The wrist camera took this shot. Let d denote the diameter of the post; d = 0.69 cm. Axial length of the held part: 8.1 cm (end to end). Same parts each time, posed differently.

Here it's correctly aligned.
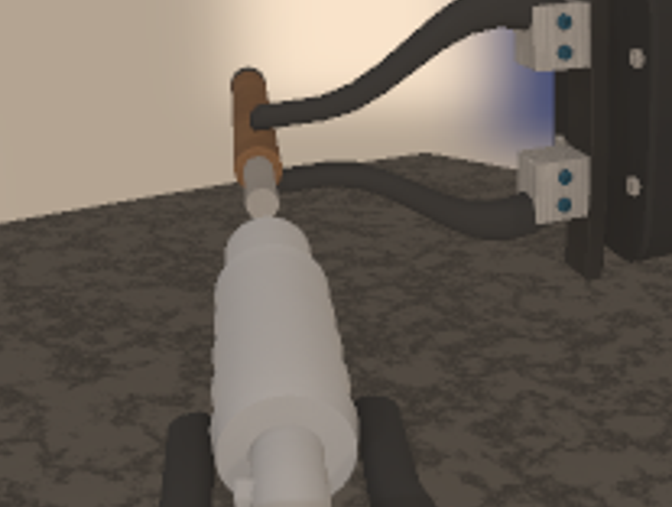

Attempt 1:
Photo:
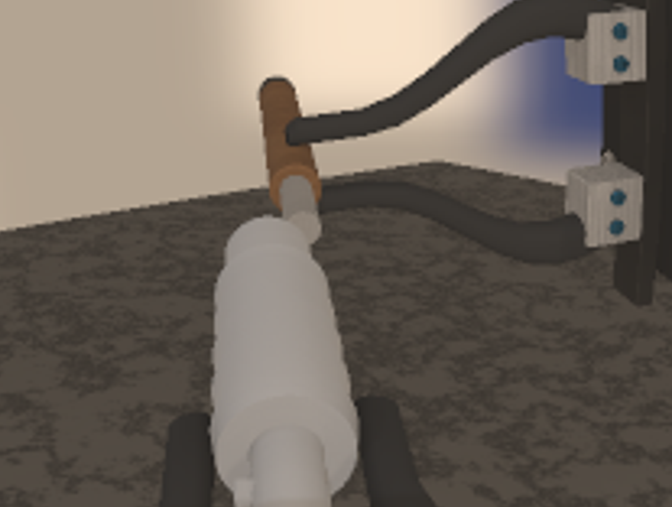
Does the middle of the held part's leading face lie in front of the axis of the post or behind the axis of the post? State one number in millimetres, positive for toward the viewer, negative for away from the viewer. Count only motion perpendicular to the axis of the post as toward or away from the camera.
-1

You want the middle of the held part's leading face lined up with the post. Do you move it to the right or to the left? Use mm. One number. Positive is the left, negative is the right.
-7

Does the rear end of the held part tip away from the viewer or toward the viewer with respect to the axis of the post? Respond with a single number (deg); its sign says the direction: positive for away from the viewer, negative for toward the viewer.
1

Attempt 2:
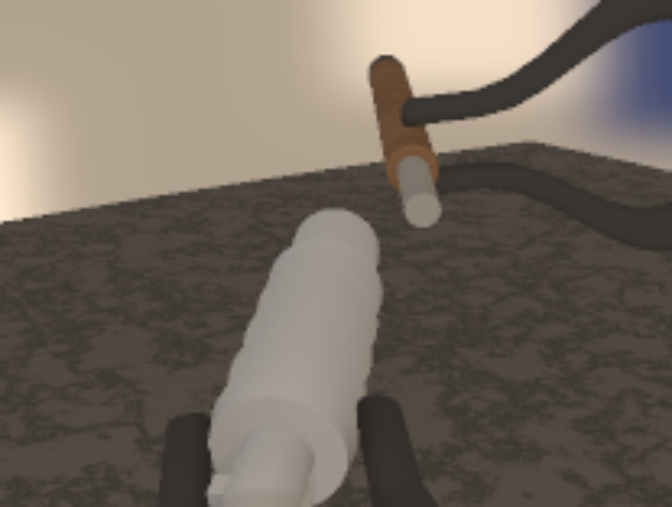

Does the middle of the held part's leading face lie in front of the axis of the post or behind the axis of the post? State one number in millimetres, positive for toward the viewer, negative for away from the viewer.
-1

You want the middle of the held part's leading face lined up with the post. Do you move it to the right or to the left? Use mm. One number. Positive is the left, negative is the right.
-17

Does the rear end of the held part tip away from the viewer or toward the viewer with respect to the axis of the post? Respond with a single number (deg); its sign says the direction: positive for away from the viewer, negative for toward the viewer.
0

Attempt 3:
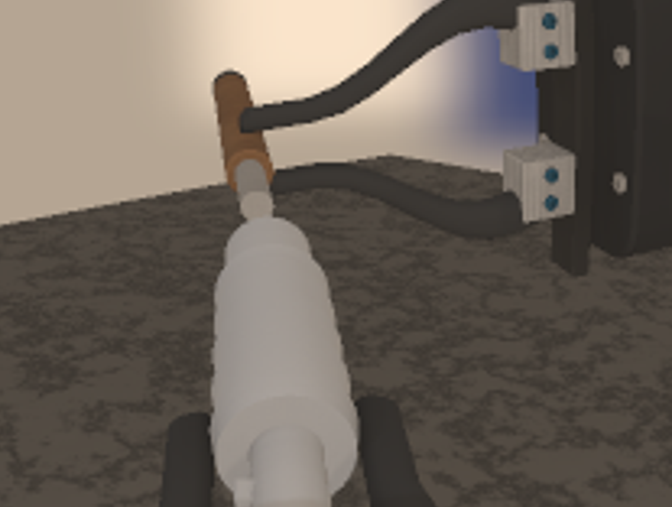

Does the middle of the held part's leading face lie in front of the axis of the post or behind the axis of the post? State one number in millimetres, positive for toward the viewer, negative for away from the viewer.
0

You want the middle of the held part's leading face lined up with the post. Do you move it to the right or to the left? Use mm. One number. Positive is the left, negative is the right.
0

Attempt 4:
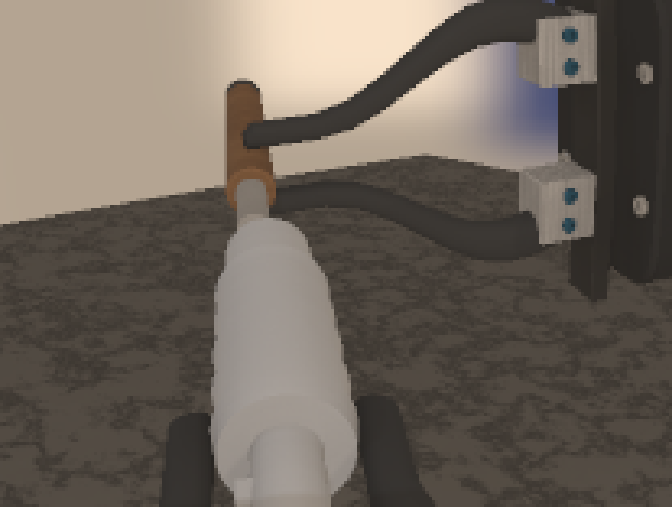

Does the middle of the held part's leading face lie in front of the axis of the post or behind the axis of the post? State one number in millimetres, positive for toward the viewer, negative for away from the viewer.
1

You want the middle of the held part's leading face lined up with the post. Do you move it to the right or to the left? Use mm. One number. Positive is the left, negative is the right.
2

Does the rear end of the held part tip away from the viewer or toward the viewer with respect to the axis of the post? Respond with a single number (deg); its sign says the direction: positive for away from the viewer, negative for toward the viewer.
0

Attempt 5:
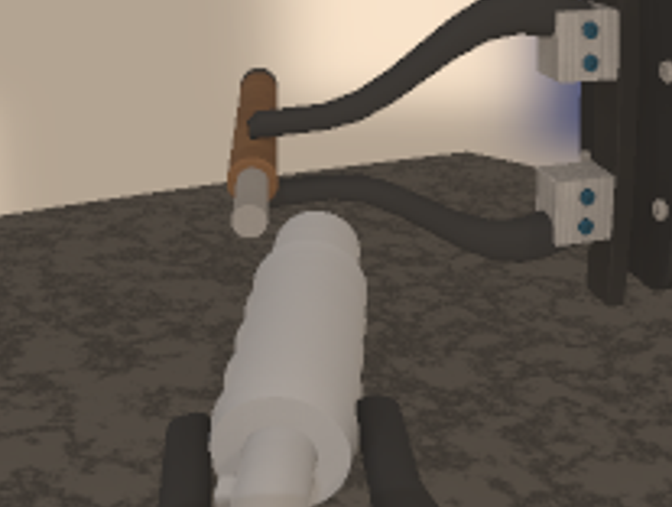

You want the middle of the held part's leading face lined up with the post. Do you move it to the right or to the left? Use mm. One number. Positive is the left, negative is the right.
13

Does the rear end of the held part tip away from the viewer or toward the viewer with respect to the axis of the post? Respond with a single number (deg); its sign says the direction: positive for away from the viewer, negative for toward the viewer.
1

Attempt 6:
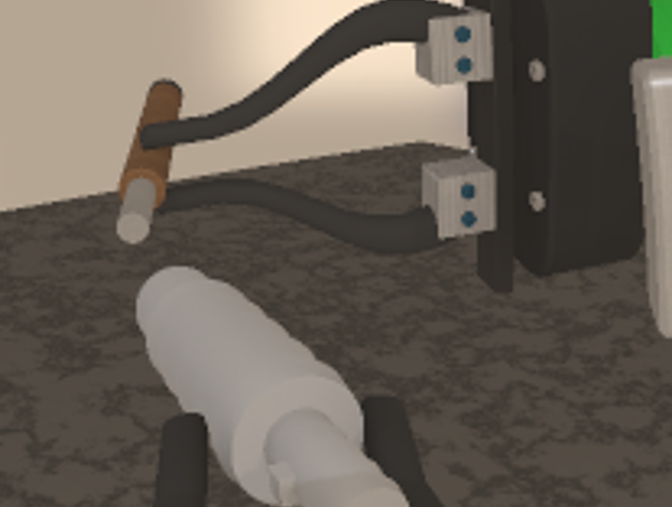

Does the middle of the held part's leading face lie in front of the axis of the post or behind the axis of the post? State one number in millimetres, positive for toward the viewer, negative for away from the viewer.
-1

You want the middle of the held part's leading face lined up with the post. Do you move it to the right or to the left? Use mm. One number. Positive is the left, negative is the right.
11

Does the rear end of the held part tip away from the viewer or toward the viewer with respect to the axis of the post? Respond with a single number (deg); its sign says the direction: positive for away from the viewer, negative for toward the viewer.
-14

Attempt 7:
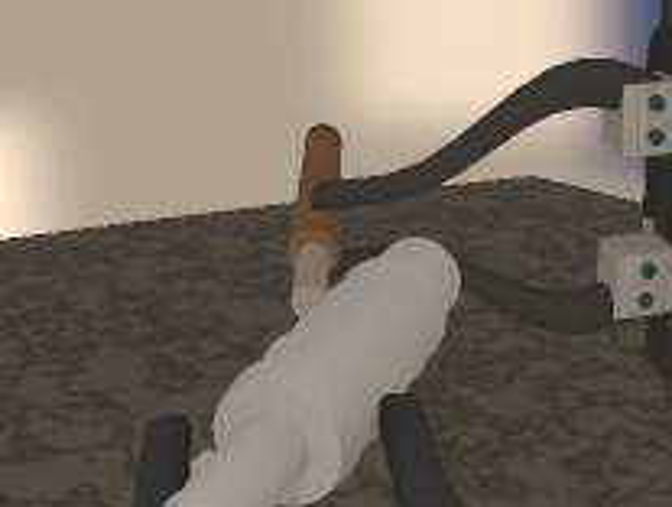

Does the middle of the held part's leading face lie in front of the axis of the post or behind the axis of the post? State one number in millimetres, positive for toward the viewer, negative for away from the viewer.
9

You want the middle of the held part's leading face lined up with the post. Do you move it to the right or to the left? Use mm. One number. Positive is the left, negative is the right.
21

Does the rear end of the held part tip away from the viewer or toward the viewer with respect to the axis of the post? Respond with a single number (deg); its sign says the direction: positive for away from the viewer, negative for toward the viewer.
-4
